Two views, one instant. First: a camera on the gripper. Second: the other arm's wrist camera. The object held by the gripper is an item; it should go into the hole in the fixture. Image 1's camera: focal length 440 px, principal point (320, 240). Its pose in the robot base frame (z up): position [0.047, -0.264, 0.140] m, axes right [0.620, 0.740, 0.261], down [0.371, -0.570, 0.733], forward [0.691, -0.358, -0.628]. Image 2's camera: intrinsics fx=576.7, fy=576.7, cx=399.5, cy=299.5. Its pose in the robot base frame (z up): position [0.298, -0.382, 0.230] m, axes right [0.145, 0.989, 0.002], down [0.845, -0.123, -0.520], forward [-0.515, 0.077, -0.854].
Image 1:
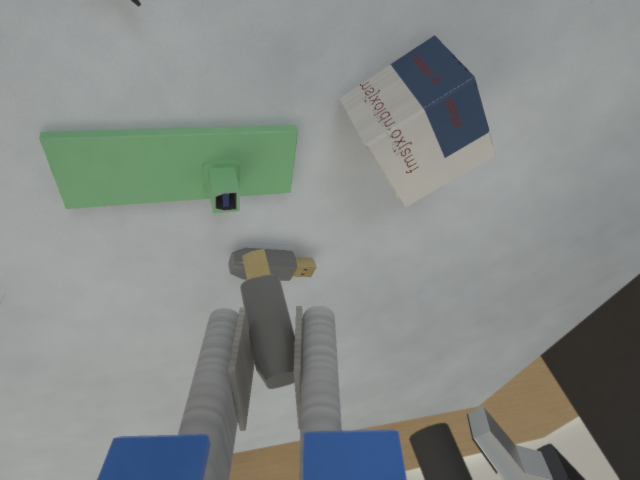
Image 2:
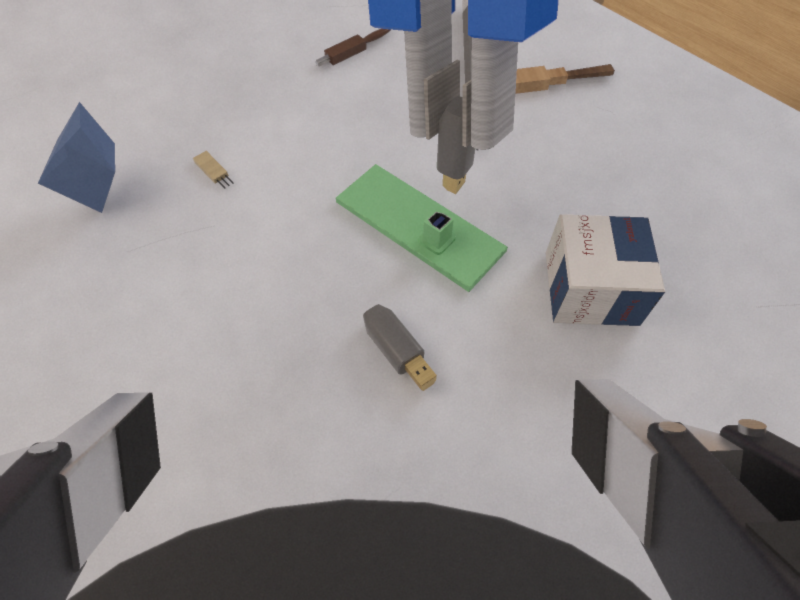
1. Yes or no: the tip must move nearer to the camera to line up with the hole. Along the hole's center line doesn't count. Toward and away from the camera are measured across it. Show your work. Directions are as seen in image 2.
Image 2: tip at (453, 185), hole at (438, 220)
Image 1: tip at (254, 257), hole at (226, 201)
Let g be the gap along the axis, d the offset away from image 2's camera, and s the offset to the right in image 2
s ≈ 4.6 mm
In image 2 it looks 15.0 mm out along the axis: 0.64 g + 0.77 d - 0.01 s = 15.0
In image 1 it looks 19.5 mm out along the axis: 0.69 g - 0.65 d - 0.32 s = 19.5
Solving: g = 27.4 mm, d = -3.2 mm
So: No
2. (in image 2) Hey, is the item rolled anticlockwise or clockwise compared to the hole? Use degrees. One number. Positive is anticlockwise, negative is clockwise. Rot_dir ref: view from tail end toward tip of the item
7
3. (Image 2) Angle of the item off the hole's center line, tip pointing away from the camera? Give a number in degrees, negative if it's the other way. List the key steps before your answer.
If it were straight, the item would be seen about 43° from end-on
It's seen about 40° from end-on
Its tail end leans 43 - 40 = 3° nearer to the camera, so its tip points further from the camera
So: 3
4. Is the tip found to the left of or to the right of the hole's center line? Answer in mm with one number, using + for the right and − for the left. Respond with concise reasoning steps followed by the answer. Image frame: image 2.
Tip at (453, 185), hole at (438, 220)
Gap along the axis ≈ 27.6 mm
Pushed straight in, it lands at (448, 226)
Its miss has a component of 10.0 px to the right
Scale that way ≈ 2.16 px/mm
Offset = 10.0 / 2.16 = 4.6 mm
So: 4.6
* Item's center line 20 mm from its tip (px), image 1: (265, 309)
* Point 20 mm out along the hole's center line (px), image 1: (233, 242)
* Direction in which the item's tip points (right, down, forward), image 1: [-0.27, -0.76, 0.59]
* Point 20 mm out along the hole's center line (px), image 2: (441, 190)
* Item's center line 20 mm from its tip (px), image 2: (456, 151)
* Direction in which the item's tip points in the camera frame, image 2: [0.02, 0.48, 0.87]
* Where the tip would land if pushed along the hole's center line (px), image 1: (241, 201)
